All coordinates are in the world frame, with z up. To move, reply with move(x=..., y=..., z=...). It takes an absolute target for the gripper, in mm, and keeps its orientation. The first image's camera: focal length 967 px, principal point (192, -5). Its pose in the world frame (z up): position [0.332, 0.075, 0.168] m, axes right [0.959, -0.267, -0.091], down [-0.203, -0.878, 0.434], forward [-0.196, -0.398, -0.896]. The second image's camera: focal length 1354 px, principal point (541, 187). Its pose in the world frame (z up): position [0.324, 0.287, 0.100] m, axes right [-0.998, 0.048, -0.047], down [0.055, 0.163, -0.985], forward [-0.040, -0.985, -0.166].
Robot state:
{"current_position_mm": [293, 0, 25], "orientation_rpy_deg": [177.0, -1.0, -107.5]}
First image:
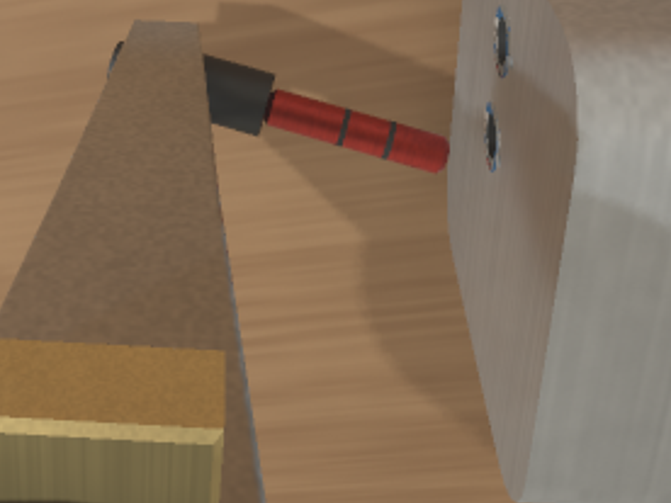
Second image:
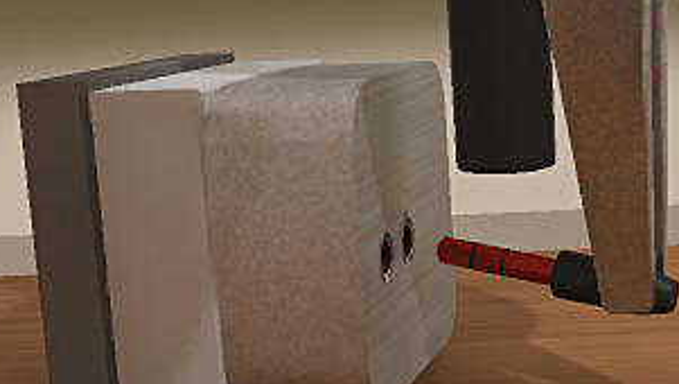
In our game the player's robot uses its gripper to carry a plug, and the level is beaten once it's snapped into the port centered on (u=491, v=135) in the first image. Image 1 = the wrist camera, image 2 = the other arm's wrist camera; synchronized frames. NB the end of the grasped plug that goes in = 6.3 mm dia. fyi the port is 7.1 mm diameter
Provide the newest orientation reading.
[177.0, -1.0, -107.5]
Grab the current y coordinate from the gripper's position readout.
0
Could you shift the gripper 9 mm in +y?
move(x=293, y=9, z=25)
